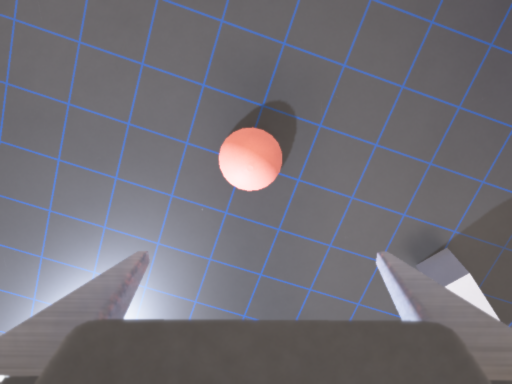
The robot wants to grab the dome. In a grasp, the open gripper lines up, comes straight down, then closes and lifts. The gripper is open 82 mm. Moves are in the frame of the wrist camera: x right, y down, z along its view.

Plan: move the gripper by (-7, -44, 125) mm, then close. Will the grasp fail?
No

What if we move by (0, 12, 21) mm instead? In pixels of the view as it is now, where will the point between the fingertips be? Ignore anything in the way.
(261, 277)

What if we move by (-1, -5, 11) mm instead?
(258, 239)
